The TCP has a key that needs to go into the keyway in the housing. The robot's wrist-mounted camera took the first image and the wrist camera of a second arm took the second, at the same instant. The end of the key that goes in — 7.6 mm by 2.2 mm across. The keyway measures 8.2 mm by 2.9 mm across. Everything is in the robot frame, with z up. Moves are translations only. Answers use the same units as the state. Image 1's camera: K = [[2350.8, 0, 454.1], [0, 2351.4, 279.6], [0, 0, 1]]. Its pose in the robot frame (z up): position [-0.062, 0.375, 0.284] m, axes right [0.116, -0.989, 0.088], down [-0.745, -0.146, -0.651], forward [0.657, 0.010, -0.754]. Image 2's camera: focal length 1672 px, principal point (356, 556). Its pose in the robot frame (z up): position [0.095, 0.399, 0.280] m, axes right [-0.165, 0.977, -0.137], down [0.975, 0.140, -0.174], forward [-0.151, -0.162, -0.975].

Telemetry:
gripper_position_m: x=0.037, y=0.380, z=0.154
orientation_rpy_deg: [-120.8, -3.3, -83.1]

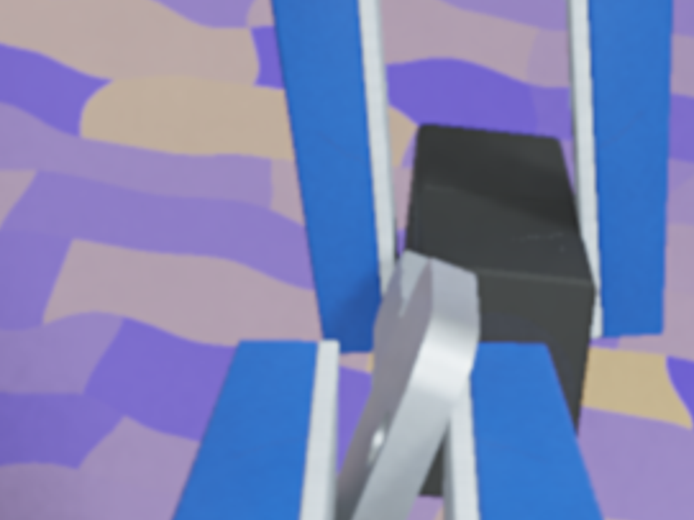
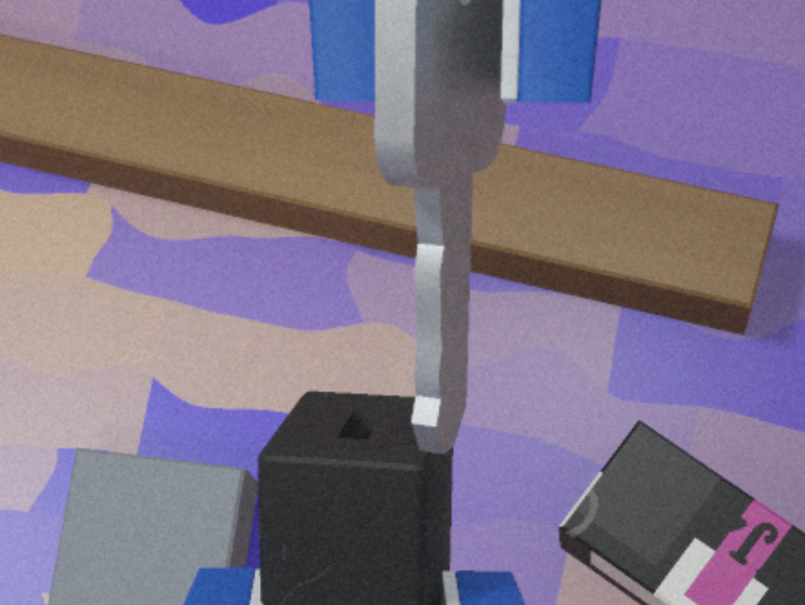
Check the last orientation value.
[-120.8, -3.3, -83.1]
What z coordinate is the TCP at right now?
0.154
